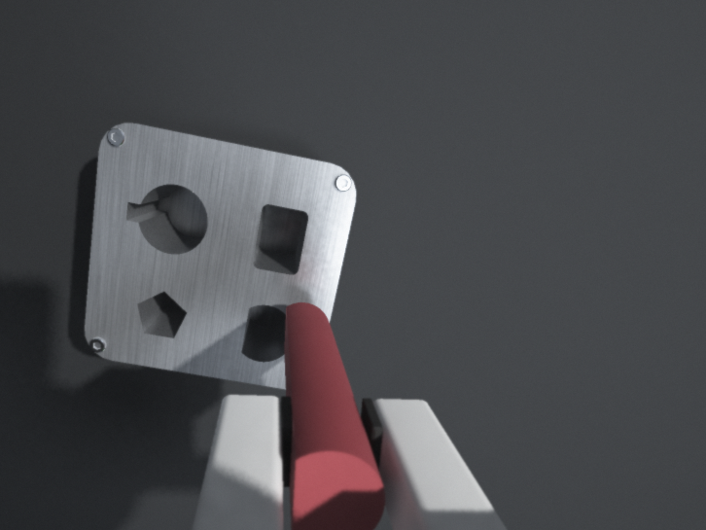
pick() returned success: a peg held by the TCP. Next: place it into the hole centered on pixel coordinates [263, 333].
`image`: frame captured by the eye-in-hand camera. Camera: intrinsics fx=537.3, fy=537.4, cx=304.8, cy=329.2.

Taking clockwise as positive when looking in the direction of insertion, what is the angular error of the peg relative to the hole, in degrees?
-8°
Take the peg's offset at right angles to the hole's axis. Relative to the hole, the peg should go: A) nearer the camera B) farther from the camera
B
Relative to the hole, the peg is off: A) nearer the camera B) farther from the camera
A
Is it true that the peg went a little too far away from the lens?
No
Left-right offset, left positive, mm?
-13 mm
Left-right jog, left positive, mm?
13 mm
